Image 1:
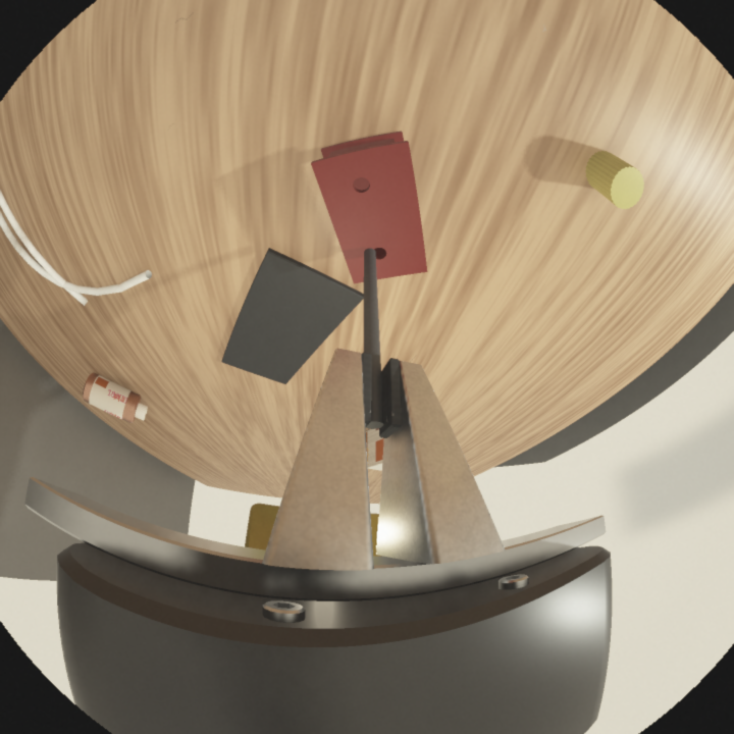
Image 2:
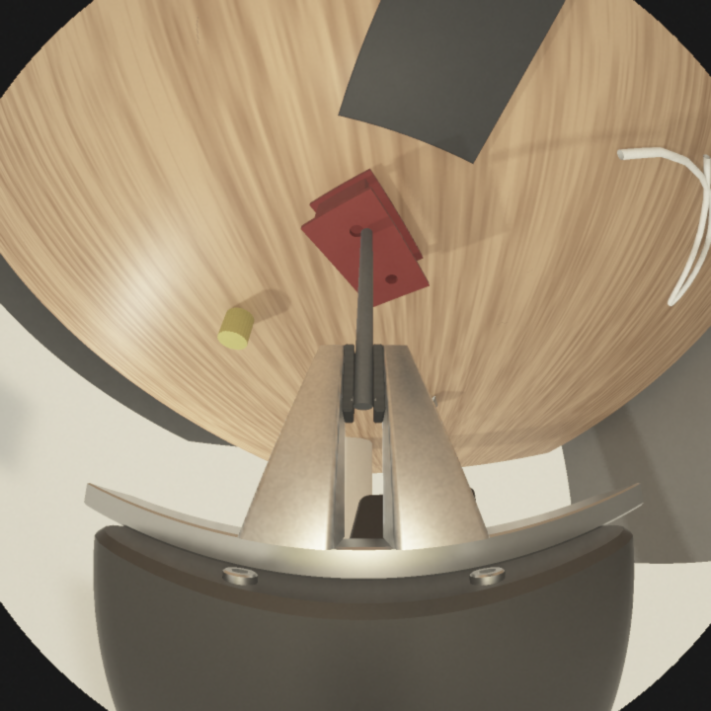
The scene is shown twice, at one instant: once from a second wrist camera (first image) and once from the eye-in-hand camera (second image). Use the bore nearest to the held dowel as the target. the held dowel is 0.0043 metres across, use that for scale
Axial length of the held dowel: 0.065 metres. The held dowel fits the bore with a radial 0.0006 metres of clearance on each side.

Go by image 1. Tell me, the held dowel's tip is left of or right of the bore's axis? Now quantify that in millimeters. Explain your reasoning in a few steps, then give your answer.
Tip at x=369, y=253, bore at x=379, y=253
Gap along the axis ≈ 1.4 mm
Pushed straight in, it lands at x=369, y=251
Its miss has a component of 9.5 px left
Scale that way ≈ 2.72 px/mm
Offset = 9.5 / 2.72 = 3.5 mm
=> left, 3.5 mm
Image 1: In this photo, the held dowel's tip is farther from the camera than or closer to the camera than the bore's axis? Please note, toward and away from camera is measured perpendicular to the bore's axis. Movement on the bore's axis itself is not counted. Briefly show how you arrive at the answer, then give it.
Image 1: tip at x=369, y=253, bore at x=379, y=253
Image 2: tip at x=366, y=233, bore at x=356, y=231
Let g be the gap along the axis, d the offset away from image 1's camera, and s the offset to the right in image 1
s ≈ -3.5 mm
In image 1 it looks -0.3 mm out along the axis: 0.55 g + 0.83 d + 0.02 s = -0.3
In image 2 it looks 0.5 mm out along the axis: 0.52 g - 0.78 d + 0.33 s = 0.5
Solving: g = 1.4 mm, d = -1.2 mm
=> closer
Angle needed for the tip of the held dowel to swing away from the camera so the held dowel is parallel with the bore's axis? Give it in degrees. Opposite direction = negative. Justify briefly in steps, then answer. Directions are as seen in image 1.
Tip at x=369, y=253
50 mm back along its center line: x=372, y=367
If it were straight, that would be at x=369, y=368
The difference has a component of 0.9 px closer to the camera
At about 2.24 px/mm, that's 0.9 / 2.24 = 0.4 mm
Its rear end leans asin(0.4 / 50) = 0° that way
=> 0
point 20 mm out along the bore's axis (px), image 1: x=380, y=287
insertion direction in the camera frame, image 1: [-0.01, -0.82, 0.57]
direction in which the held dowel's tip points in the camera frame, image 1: [-0.03, -0.82, 0.57]
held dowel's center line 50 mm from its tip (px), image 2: x=364, y=347
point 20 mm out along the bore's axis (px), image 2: x=355, y=264
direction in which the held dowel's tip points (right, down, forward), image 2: [0.02, -0.84, 0.55]
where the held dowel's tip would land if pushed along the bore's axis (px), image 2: x=366, y=231
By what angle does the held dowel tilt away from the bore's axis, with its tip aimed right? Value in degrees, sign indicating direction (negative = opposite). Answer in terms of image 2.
1
